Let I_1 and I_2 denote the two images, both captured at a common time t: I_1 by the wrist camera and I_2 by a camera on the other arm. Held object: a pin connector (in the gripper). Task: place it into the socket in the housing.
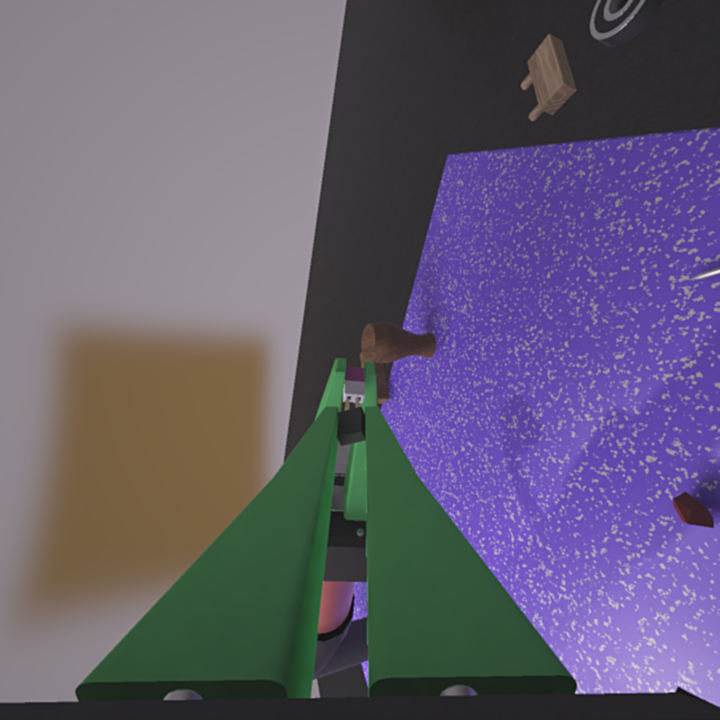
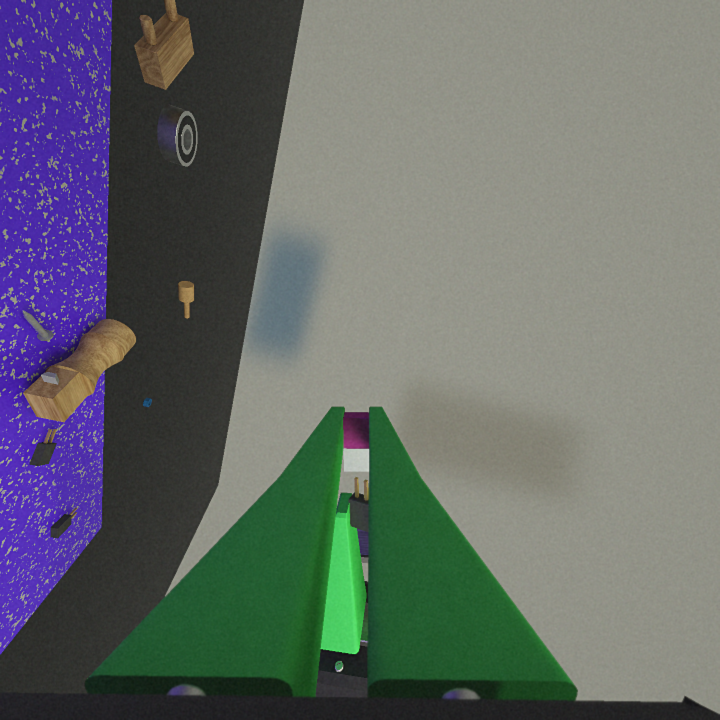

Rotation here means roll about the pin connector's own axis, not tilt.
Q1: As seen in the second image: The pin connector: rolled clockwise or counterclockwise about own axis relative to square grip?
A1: clockwise
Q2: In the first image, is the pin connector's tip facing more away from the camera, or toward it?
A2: away
